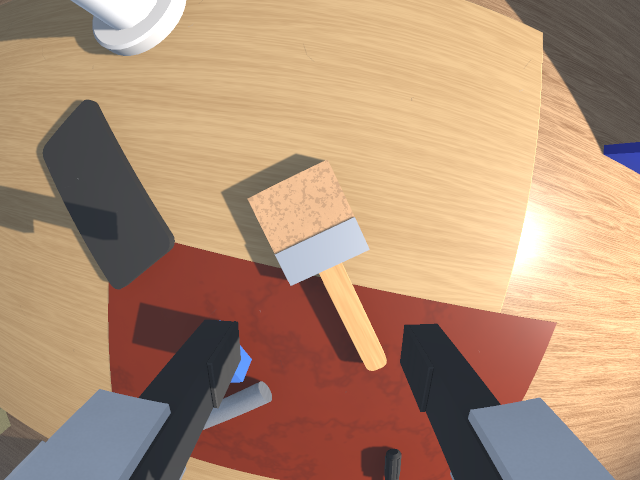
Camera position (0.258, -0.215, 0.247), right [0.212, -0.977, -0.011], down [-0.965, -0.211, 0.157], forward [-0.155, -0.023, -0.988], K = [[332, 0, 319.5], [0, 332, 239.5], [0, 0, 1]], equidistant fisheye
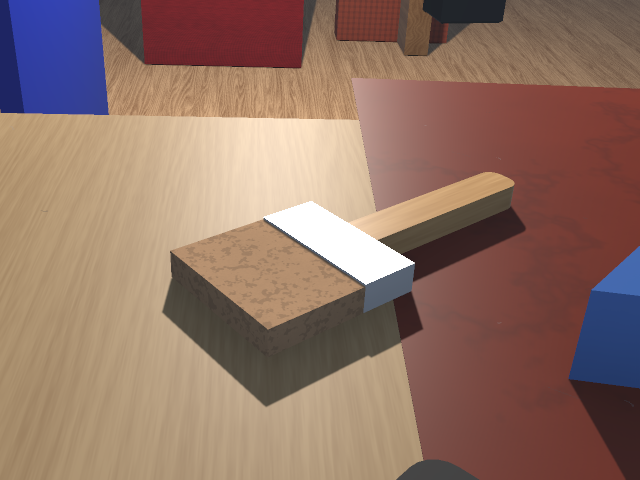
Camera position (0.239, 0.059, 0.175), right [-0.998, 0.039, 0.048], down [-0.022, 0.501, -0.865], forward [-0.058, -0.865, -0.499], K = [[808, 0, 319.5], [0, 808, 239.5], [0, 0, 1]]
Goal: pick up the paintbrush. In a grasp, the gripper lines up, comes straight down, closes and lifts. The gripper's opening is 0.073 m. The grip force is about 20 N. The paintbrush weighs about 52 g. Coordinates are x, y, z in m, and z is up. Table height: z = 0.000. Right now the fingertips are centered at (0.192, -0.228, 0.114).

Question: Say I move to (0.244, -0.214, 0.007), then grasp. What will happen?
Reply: A finger hits the paintbrush on the way in.

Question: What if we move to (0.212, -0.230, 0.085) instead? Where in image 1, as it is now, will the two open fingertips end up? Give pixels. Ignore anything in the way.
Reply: (262, 283) and (403, 285)

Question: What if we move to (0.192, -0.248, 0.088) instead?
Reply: (288, 327) and (425, 327)

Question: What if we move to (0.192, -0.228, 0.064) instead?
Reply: (259, 303) and (383, 305)

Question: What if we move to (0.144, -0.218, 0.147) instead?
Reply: (191, 455) and (360, 468)
